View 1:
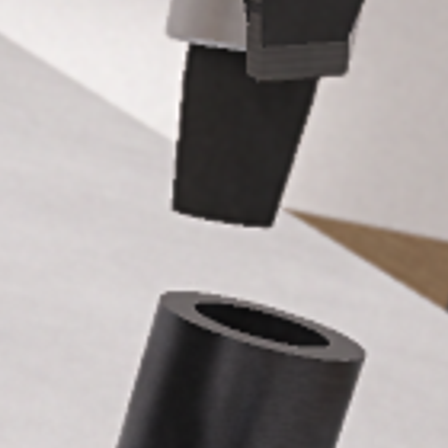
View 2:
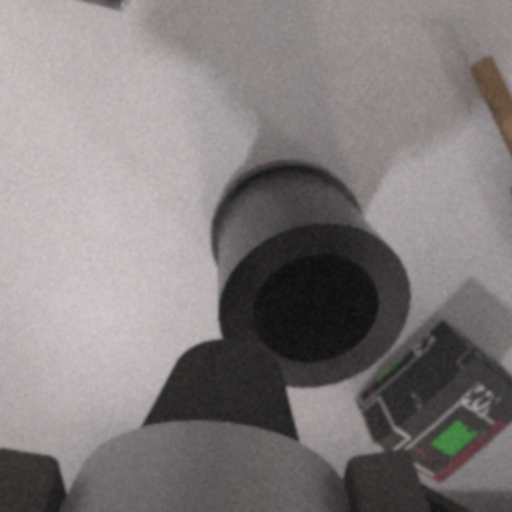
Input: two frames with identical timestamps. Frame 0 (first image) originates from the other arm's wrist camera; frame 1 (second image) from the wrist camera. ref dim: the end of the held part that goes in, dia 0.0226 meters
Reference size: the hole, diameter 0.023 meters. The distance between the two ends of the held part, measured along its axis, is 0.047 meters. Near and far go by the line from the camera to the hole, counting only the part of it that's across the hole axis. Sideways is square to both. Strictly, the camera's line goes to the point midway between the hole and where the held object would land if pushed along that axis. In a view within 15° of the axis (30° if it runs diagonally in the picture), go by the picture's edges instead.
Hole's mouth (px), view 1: (261, 324)
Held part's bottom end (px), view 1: (221, 217)
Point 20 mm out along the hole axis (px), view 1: (295, 213)
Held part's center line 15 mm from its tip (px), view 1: (238, 134)
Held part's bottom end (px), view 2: (227, 381)
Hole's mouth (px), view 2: (316, 310)
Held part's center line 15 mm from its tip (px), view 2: (219, 436)
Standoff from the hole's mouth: 14 mm
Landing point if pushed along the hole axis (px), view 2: (226, 343)
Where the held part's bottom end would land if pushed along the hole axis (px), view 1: (199, 292)
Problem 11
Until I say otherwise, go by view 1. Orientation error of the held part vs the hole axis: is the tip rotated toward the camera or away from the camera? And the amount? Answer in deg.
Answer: 3 degrees toward
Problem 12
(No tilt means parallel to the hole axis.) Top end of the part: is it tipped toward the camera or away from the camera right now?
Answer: away
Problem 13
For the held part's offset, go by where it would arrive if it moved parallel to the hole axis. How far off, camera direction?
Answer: 13 mm too far from the camera.
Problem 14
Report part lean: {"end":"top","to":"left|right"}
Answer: {"end":"top","to":"left"}
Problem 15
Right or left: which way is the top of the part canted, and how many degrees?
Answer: Left, 5 degrees
